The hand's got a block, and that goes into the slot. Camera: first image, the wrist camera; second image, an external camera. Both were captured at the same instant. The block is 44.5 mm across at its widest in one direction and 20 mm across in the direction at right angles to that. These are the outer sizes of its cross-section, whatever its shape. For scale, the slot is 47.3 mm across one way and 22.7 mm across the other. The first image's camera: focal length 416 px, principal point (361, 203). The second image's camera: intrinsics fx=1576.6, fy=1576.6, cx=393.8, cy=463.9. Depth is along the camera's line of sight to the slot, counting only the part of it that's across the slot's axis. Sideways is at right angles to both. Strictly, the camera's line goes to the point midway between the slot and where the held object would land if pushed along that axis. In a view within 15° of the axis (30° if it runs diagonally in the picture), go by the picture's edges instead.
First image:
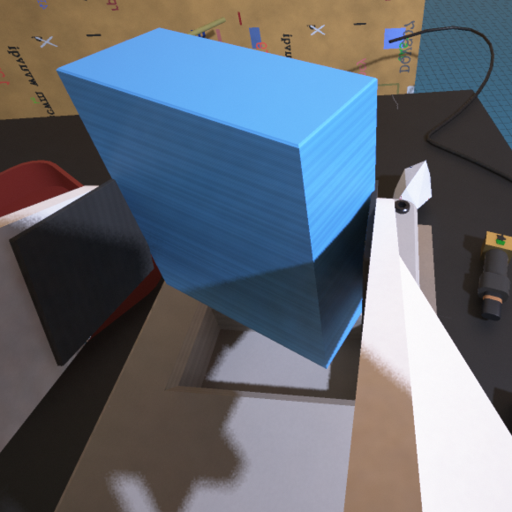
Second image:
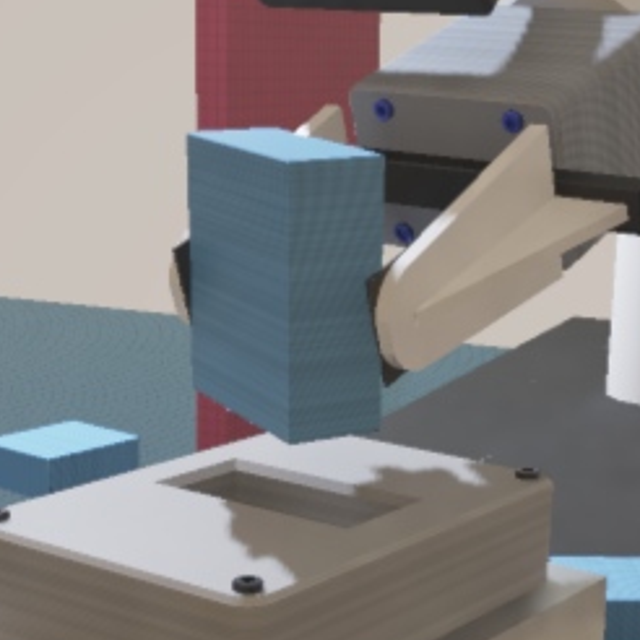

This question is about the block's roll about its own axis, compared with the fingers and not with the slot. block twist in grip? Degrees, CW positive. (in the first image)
+24°
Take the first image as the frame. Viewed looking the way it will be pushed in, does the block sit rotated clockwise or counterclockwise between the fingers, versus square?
clockwise
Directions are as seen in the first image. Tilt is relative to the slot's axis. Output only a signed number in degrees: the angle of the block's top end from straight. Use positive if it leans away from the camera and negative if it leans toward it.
4
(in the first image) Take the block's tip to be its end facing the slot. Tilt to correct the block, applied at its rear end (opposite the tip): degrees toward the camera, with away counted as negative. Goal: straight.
4°
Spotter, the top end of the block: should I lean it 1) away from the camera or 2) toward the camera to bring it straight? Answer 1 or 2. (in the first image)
2
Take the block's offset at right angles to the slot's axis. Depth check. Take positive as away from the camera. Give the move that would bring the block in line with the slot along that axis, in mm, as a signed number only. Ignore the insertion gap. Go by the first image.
-5.0
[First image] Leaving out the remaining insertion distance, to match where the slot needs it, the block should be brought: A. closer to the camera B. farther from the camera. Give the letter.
A
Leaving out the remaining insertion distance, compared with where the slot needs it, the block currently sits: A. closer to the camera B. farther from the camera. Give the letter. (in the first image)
B
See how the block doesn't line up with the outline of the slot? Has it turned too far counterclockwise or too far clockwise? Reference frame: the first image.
clockwise
